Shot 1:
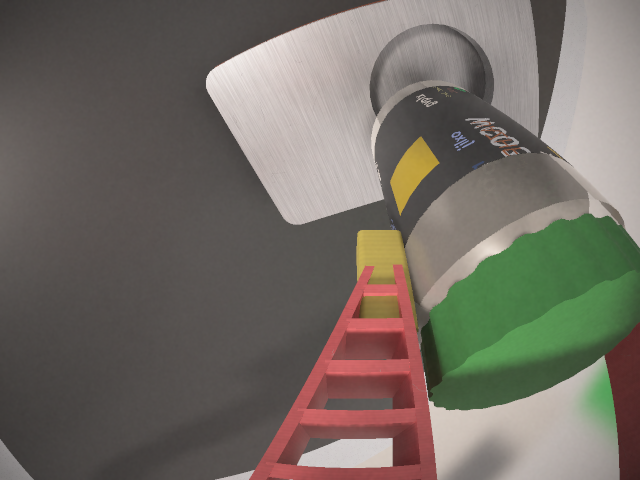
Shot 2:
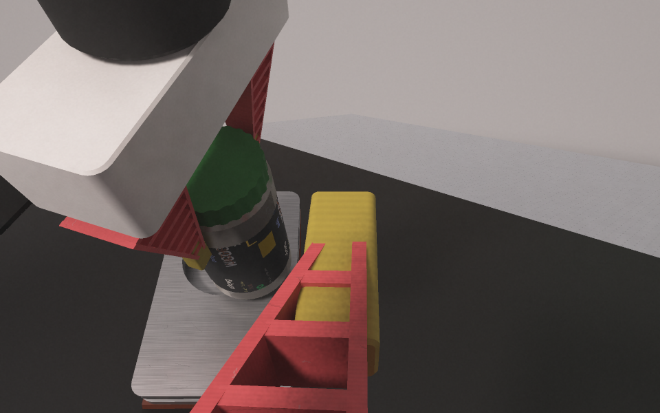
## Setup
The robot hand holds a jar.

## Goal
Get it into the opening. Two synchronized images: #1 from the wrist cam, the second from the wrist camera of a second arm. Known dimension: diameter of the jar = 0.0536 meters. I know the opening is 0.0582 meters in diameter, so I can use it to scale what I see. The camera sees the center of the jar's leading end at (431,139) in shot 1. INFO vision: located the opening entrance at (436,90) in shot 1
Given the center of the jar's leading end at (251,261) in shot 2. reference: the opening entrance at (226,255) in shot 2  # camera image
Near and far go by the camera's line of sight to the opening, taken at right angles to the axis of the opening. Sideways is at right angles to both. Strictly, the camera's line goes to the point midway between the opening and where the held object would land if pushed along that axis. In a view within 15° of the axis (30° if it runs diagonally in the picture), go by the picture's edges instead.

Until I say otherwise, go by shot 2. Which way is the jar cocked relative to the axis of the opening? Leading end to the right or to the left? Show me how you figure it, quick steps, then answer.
Leading end at (251,261)
50 mm back along its center line: (233,222)
If it were straight, that would be at (240,218)
The difference has a component of 7.2 px to the left
At about 1.84 px/mm, that's 7.2 / 1.84 = 3.9 mm
Its rear end leans asin(3.9 / 50) = 4° that way, so its leading end points to the right
So: right
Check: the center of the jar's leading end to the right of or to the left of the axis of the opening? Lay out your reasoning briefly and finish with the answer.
Leading end at (251,261), opening at (226,255)
Gap along the axis ≈ 7.1 mm
Pushed straight in, it lands at (252,266)
Its miss has a component of 22.0 px to the right
Scale that way ≈ 1.52 px/mm
Offset = 22.0 / 1.52 = 14.5 mm
So: right
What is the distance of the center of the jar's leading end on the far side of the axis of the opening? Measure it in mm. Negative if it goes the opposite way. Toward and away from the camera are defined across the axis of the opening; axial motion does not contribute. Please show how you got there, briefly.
Shot 2: leading end at (251,261), opening at (226,255)
Shot 1: leading end at (431,139), opening at (436,90)
Let g be the gap along the axis, d the offset away from shot 2's camera, and s the offset to the right in shot 2
s ≈ 14.5 mm
In shot 2 it looks -9.6 mm out along the axis: 0.52 g + 0.85 d - 0.04 s = -9.6
In shot 1 it looks 19.0 mm across the axis (down is positive): -0.94 d + 0.35 s = 19.0
Solving: g = 6.9 mm, d = -14.8 mm
So: -14.8
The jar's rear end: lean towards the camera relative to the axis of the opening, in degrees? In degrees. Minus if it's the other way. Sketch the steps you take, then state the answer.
Leading end at (251,261)
50 mm back along its center line: (233,222)
If it were straight, that would be at (240,218)
The difference has a component of 1.2 px nearer to the camera
At about 1.46 px/mm, that's 1.2 / 1.46 = 0.8 mm
Its rear end leans asin(0.8 / 50) = 1° that way, so its leading end points further from the camera
So: 1
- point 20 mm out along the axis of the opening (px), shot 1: (456,105)
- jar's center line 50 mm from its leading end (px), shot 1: (477,205)
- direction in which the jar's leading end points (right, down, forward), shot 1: [0.04, -0.66, 0.75]
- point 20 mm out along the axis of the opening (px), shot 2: (220,239)
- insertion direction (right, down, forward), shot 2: [-0.03, 0.59, 0.81]
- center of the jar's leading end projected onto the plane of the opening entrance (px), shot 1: (426,133)
